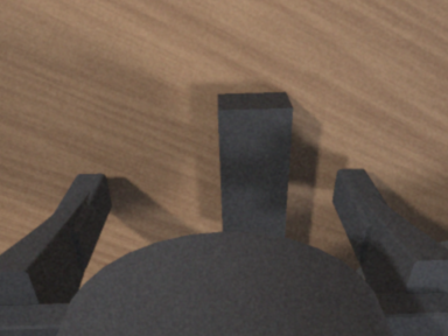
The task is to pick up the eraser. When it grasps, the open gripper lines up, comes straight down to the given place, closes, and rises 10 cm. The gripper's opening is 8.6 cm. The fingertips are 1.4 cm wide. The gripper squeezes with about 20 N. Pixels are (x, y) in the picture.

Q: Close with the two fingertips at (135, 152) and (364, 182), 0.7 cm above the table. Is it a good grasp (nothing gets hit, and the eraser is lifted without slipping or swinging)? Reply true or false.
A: true
